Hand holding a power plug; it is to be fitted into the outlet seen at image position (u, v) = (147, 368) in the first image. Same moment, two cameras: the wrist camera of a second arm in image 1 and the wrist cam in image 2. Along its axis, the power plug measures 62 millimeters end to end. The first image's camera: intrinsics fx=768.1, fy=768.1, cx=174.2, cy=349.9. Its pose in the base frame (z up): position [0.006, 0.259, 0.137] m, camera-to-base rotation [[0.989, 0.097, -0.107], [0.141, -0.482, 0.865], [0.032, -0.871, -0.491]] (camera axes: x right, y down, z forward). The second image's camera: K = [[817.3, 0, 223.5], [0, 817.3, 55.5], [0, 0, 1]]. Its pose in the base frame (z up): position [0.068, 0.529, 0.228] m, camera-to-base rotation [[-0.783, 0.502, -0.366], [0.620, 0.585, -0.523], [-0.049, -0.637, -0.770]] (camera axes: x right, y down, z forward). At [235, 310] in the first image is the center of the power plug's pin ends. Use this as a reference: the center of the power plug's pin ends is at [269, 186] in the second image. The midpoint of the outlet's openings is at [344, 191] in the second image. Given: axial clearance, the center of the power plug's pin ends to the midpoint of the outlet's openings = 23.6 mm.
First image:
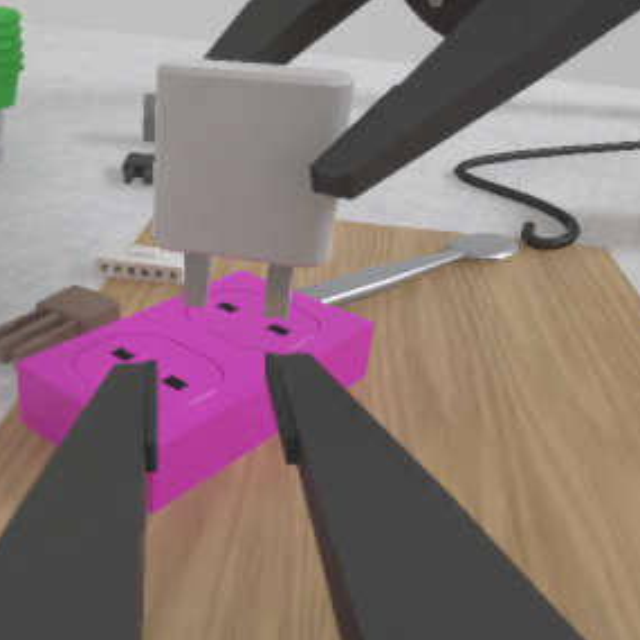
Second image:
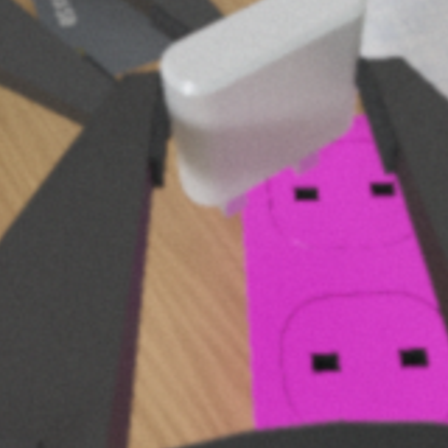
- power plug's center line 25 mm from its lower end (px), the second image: [268, 131]
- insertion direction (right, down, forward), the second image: [0.05, 0.64, 0.77]
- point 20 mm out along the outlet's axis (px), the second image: [349, 153]

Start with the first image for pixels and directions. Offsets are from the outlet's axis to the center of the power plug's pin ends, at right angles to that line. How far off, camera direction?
7.0 mm too close to the camera.

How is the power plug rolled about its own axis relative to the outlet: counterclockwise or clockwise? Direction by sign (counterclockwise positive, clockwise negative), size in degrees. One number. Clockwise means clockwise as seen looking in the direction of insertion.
30

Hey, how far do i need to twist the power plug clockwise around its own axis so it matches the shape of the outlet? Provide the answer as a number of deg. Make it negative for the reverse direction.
30

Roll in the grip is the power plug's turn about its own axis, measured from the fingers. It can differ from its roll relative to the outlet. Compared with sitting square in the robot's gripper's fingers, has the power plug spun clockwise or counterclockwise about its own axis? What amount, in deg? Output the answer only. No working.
30 degrees counterclockwise
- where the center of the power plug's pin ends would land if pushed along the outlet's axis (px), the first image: [229, 384]
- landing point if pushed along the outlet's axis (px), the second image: [269, 229]
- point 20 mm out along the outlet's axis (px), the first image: [148, 307]

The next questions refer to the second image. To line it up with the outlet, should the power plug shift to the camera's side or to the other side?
the other side

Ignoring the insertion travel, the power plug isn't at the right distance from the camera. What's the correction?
Move it farther from the camera.
